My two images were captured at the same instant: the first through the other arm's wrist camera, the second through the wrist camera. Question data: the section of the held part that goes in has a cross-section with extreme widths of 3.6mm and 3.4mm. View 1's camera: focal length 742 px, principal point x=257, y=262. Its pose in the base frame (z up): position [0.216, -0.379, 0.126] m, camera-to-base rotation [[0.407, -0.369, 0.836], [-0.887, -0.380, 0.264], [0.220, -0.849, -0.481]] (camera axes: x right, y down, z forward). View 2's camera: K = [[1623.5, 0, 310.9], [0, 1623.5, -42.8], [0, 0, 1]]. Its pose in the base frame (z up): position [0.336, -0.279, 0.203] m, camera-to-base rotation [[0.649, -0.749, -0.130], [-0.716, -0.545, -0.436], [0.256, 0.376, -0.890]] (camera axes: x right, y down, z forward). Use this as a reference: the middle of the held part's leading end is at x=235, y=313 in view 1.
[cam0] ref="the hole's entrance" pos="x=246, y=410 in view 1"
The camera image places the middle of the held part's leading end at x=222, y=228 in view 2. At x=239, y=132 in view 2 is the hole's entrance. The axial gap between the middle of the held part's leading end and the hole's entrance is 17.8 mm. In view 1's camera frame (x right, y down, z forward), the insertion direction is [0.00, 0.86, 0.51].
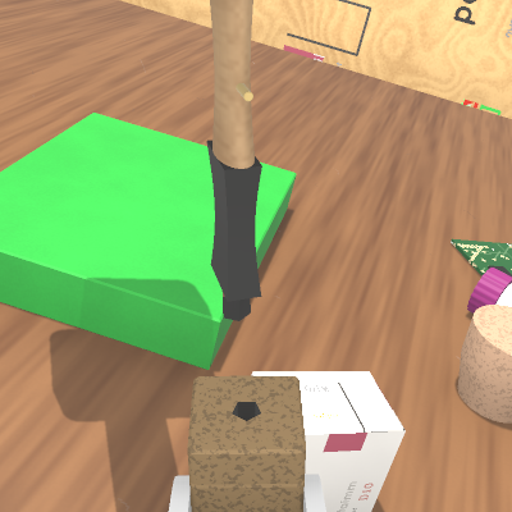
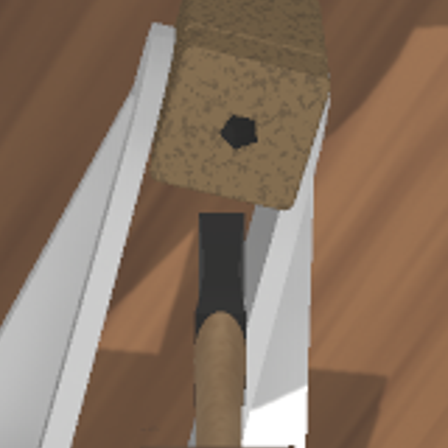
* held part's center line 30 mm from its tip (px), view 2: x=219, y=421

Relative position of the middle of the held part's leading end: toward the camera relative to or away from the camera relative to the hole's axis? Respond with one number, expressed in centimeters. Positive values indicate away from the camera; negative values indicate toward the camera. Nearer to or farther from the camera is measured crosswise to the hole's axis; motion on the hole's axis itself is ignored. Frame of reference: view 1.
-0.17

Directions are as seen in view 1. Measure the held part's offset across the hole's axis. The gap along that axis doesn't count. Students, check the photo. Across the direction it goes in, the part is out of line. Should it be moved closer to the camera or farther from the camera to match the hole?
Farther
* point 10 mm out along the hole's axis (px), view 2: x=240, y=176
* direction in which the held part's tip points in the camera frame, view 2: [-0.04, -0.34, 0.94]

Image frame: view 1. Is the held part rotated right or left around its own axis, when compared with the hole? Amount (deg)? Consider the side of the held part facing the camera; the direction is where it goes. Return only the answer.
right, 14.6°
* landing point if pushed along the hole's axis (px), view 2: x=223, y=143
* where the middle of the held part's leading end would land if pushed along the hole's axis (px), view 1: x=237, y=419

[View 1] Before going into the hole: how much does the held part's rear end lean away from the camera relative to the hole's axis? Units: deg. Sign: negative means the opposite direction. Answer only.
0.0
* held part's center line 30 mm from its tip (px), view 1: x=232, y=81

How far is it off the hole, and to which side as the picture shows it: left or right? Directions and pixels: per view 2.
1.7 mm to the left
